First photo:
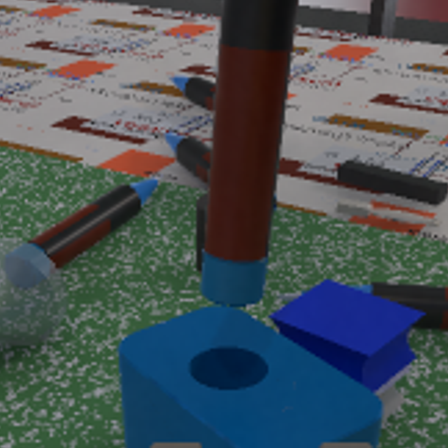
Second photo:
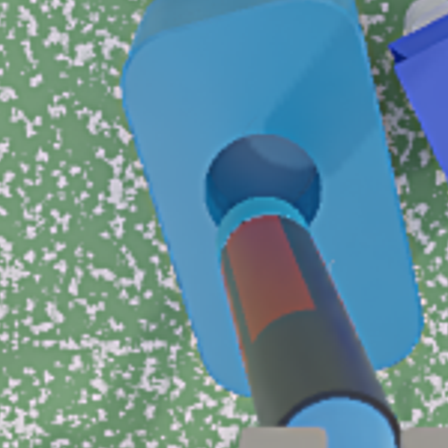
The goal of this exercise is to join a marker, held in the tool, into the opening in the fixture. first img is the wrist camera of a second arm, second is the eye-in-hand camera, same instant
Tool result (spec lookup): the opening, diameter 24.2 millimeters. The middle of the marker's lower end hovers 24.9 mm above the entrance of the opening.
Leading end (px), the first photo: (231, 295)
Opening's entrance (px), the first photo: (228, 367)
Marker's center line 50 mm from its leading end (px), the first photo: (249, 106)
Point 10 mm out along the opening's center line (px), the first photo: (228, 339)
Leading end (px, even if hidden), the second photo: (262, 241)
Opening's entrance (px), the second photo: (262, 191)
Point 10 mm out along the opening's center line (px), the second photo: (262, 208)
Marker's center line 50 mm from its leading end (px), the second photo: (294, 334)
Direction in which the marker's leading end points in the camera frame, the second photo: [-0.11, -0.44, 0.89]
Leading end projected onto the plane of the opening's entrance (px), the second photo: (262, 198)
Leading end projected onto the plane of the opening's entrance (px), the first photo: (230, 369)
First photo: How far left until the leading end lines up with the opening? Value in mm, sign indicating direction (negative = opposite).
1
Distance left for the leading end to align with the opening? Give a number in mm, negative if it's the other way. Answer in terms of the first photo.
1
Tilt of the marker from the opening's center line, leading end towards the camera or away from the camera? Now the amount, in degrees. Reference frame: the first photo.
Towards, 6°
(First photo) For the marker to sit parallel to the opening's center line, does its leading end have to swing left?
No
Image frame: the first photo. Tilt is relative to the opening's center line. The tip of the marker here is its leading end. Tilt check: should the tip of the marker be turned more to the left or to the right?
right
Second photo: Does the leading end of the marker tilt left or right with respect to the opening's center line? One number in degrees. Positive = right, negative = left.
-6
